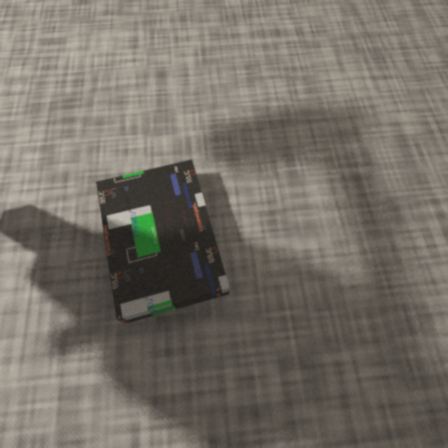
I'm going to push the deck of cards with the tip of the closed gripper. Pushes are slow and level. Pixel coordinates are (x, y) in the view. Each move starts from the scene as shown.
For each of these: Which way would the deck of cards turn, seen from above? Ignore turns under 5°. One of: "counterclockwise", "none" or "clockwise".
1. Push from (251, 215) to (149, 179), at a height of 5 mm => counterclockwise
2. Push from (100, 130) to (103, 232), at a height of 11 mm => counterclockwise
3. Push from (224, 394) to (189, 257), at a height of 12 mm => counterclockwise
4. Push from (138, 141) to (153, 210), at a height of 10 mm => none
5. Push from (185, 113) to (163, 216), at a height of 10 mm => none
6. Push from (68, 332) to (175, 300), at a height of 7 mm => counterclockwise
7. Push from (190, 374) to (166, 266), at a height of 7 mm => none
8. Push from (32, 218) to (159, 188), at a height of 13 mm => clockwise
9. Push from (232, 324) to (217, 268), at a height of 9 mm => counterclockwise
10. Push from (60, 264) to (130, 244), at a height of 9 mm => none
